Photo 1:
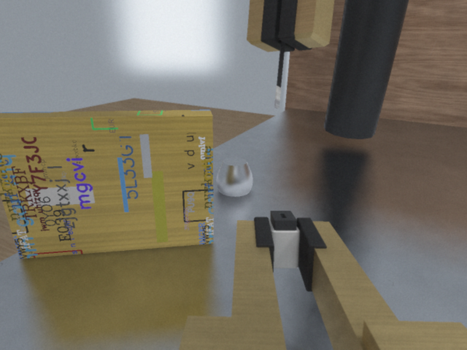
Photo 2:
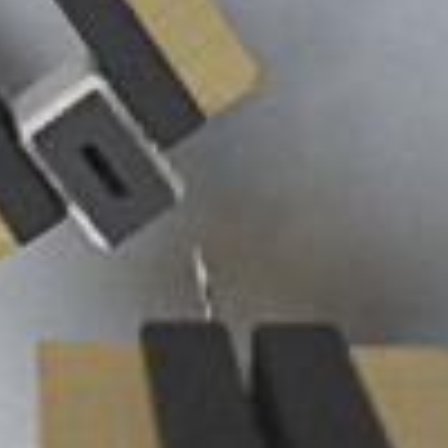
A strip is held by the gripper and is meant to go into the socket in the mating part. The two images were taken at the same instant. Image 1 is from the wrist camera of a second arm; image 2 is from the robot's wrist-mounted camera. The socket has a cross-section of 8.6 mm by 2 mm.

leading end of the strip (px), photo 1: (276, 108)
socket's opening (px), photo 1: (283, 215)
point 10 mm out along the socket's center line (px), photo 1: (283, 196)
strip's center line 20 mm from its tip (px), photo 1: (280, 65)
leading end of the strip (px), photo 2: (203, 281)
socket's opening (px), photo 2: (105, 172)
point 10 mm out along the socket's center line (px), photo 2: (114, 191)
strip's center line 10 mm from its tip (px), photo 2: (213, 317)
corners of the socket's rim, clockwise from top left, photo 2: (79, 151), (92, 142), (131, 194), (119, 203)
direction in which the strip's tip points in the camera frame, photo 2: [0.03, -0.22, 0.98]
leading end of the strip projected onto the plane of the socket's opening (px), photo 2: (139, 162)
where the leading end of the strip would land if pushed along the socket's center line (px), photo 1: (274, 214)
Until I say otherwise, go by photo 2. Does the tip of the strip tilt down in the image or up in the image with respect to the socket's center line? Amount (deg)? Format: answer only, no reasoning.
3.3° up
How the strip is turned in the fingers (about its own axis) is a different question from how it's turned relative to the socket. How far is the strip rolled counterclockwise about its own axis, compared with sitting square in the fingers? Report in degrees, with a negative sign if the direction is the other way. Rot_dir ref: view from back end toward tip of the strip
15.2
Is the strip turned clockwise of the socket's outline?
Yes.
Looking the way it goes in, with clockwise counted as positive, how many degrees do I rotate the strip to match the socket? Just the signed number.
-22.5
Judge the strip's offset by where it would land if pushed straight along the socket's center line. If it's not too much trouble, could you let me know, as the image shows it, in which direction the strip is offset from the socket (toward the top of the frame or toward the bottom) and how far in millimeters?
Toward the top of the frame, 1.3 mm
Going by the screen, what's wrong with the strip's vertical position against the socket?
It's high
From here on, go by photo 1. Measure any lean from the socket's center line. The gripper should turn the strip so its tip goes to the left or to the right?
So the tip goes to the right.
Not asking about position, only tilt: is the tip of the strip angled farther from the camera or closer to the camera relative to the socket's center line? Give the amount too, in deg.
1.5° closer
